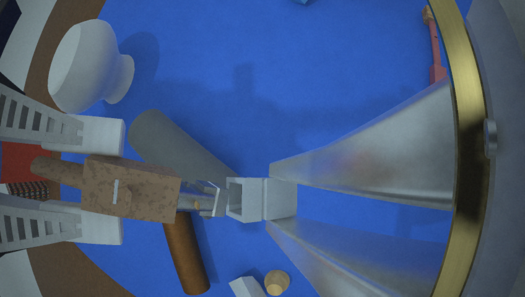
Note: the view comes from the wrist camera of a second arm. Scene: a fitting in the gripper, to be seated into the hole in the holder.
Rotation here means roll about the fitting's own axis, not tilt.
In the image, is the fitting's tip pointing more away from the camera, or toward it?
away
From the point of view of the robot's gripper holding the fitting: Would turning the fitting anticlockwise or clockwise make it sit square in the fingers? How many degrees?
anticlockwise, 10 degrees
